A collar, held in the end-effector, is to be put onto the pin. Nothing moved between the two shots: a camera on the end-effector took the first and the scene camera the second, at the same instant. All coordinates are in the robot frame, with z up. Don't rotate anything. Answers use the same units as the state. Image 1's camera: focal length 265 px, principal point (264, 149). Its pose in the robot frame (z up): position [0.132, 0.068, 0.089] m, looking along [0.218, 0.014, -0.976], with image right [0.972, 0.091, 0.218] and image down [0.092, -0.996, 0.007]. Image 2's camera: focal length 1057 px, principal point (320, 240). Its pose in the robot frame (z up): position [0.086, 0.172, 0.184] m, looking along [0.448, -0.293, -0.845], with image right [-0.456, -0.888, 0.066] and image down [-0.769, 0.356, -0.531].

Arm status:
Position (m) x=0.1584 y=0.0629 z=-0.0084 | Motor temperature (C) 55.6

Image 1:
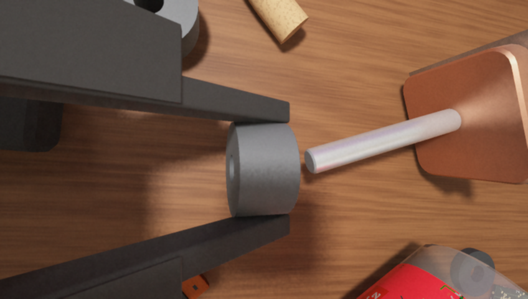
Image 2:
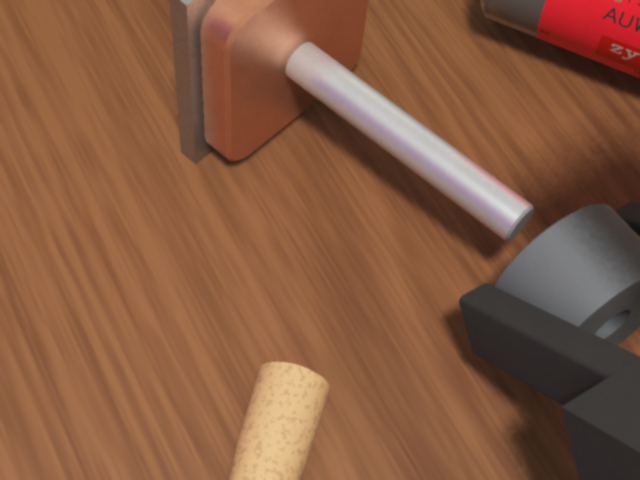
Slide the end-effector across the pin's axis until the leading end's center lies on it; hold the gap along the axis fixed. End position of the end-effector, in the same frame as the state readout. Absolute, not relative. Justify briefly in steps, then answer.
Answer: Now at x=0.1584 y=0.0629 z=-0.0084
Move by x=0.0000 y=0.0000 z=0.0037
x: 0.1584 + 0.0000 = 0.1584
y: 0.0629 + 0.0000 = 0.0629
z: -0.0084 + 0.0037 = -0.0047
So: x=0.1584 y=0.0629 z=-0.0047
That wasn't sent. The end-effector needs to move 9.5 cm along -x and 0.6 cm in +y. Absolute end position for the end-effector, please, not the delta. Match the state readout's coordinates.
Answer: x=0.0634 y=0.0689 z=-0.0084
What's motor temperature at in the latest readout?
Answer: 55.6 C
